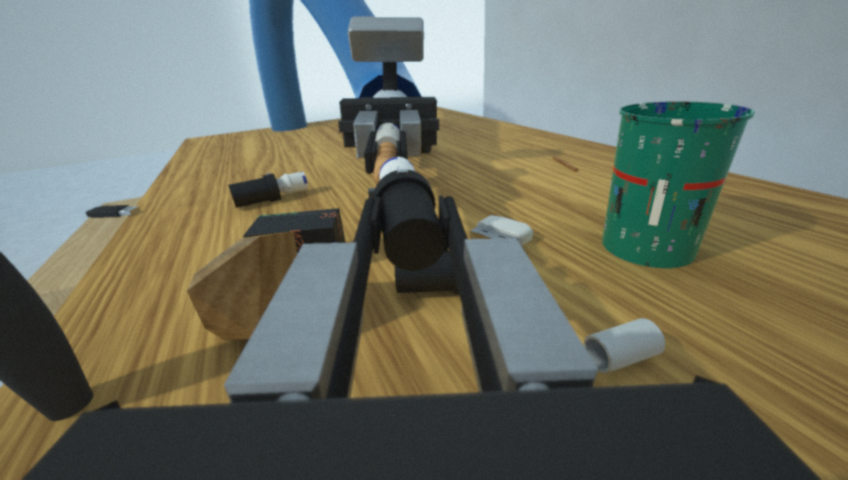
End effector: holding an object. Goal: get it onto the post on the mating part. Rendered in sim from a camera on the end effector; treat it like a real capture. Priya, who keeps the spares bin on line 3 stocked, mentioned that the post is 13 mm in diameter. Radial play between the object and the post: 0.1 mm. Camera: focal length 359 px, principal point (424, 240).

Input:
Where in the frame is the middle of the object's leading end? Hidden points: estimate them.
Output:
(397, 174)
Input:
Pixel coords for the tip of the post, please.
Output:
(385, 178)
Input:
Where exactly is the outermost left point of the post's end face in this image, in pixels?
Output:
(376, 178)
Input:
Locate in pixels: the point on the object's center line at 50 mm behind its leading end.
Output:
(408, 218)
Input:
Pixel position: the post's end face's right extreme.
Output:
(393, 179)
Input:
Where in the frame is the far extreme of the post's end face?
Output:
(384, 186)
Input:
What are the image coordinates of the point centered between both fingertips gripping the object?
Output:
(409, 211)
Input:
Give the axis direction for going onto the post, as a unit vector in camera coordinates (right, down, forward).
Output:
[-0.06, -0.49, 0.87]
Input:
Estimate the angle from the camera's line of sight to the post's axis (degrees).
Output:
19.6°
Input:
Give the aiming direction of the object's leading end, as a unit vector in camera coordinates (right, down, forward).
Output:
[-0.16, -0.53, 0.84]
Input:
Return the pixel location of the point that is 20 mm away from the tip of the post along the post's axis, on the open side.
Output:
(383, 192)
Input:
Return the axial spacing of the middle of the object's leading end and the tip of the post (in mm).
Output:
1 mm
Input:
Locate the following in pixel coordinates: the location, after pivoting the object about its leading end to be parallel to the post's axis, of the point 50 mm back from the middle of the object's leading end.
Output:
(397, 213)
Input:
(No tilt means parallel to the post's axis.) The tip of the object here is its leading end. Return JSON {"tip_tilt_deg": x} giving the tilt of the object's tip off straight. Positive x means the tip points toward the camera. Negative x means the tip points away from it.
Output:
{"tip_tilt_deg": 2.6}
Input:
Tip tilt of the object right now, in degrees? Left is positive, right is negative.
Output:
+5.5°
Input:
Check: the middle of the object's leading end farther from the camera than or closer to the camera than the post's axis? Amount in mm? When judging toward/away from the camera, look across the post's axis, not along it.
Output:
Closer, 4 mm
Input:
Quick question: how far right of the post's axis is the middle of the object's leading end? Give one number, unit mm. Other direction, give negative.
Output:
6
